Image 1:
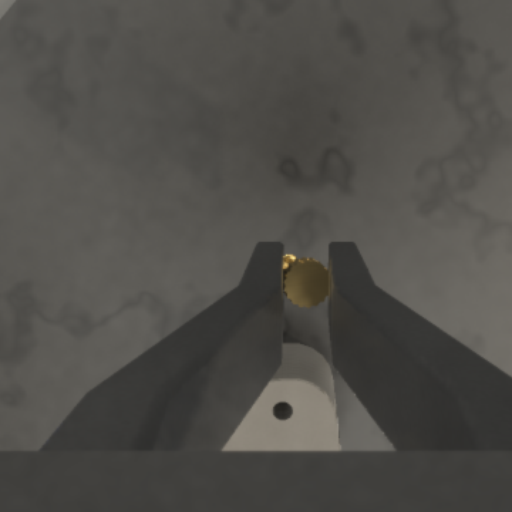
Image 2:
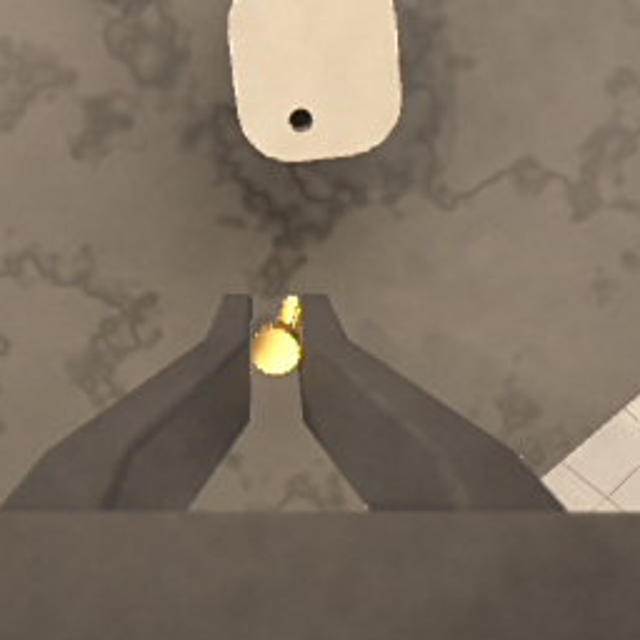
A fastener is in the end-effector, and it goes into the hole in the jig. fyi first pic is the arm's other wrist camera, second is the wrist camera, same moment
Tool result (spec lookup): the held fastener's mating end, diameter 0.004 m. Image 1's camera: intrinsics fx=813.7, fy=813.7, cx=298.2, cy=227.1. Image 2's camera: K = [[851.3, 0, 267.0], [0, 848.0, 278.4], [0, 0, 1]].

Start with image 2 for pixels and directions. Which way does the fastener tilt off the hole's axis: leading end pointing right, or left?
Right
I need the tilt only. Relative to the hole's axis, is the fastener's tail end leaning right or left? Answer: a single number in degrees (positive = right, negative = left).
-10.5
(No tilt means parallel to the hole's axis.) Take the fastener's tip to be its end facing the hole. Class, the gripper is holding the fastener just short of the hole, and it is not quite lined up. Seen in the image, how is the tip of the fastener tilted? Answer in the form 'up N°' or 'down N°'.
up 6.8°
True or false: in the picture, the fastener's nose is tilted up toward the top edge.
True
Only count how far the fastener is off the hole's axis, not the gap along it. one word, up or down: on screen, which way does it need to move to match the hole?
up
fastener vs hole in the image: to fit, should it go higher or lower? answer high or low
high
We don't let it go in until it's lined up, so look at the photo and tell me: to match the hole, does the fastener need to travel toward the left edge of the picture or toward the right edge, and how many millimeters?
Toward the right edge, 2 mm
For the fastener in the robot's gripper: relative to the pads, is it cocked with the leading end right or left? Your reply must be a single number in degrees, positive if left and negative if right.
-10.5
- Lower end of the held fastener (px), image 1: (289, 262)
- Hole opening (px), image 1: (282, 411)
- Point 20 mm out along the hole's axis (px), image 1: (280, 456)
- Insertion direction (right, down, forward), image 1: [0.00, -0.27, 0.96]
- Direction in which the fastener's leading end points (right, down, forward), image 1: [-0.18, -0.15, 0.97]
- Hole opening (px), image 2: (301, 120)
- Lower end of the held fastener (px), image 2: (291, 304)
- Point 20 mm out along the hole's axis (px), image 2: (305, 130)
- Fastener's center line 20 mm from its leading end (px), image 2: (275, 347)
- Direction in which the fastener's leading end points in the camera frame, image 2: [0.18, -0.38, 0.91]
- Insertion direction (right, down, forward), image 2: [0.00, -0.27, 0.96]
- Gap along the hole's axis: 3 mm
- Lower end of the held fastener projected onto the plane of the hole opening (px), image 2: (291, 300)
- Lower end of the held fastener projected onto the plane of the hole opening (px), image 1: (289, 258)
